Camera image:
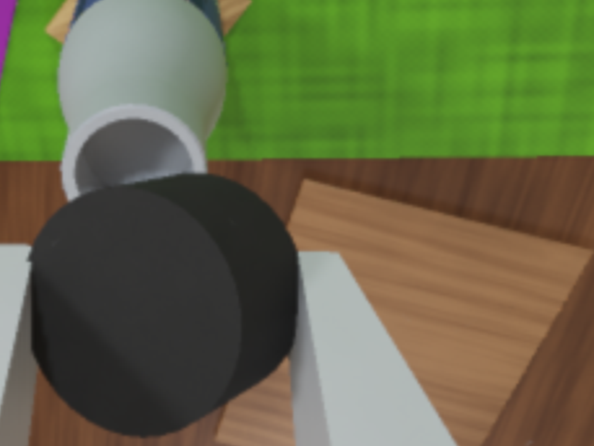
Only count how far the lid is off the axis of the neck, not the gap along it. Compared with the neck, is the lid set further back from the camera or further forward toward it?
Further forward
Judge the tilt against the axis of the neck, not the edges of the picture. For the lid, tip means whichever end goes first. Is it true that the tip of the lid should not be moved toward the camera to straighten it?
No
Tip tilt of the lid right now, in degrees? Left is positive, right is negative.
-28°
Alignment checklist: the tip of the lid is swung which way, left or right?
right
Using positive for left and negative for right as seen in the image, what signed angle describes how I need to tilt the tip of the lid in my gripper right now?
28°
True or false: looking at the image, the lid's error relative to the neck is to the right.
True
